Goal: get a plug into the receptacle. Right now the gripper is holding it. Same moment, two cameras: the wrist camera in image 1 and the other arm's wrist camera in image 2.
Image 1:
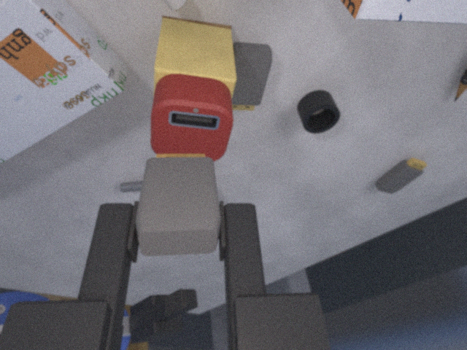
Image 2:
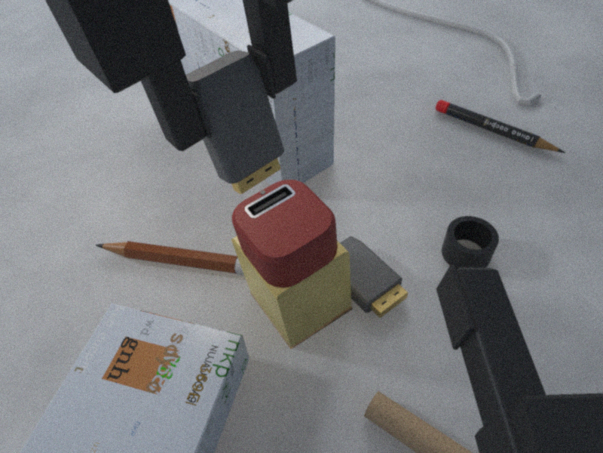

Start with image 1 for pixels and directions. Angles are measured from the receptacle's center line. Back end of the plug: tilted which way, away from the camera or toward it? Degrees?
Toward the camera, 15°
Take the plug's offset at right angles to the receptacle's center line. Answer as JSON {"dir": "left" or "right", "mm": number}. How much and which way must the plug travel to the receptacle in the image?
{"dir": "right", "mm": 4.6}
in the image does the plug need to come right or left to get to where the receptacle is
right
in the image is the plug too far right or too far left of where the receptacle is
too far left
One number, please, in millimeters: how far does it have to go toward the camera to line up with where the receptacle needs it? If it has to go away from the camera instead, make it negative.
+3.7 mm
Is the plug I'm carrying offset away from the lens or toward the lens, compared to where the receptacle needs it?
It's offset away from the lens.
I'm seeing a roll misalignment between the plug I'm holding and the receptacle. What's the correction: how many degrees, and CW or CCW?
7° CW
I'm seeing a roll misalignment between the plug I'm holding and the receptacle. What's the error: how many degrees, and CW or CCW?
7° CCW
